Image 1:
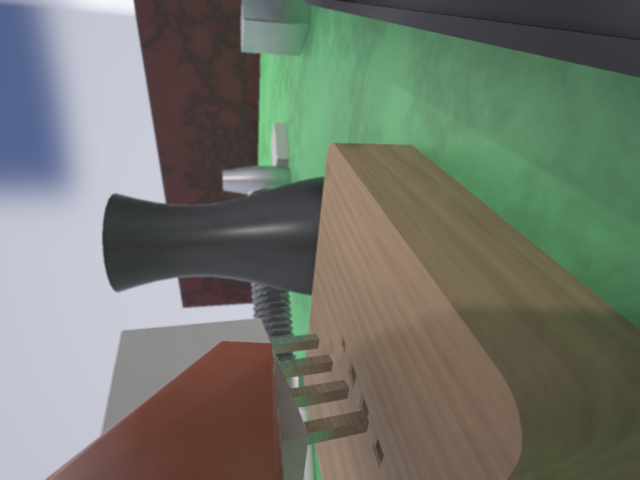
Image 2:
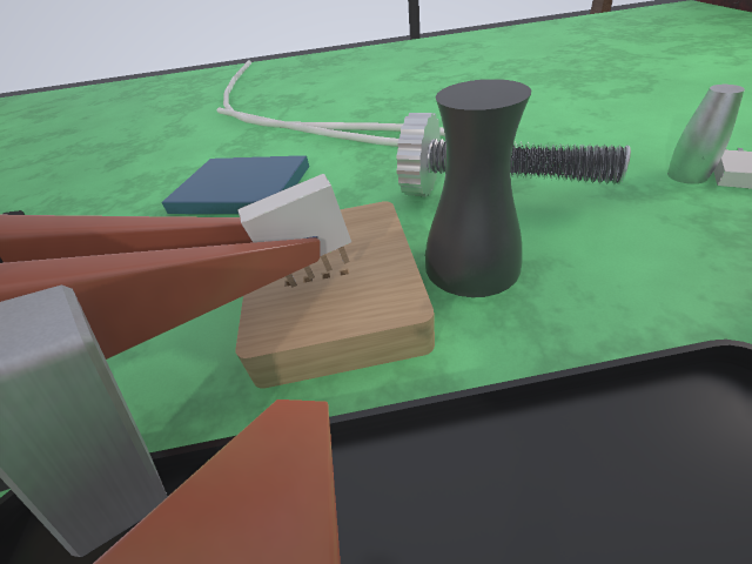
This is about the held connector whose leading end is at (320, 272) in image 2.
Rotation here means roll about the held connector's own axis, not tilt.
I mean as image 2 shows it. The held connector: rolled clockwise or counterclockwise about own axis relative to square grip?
clockwise
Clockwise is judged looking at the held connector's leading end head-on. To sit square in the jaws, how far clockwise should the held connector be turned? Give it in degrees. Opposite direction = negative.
9
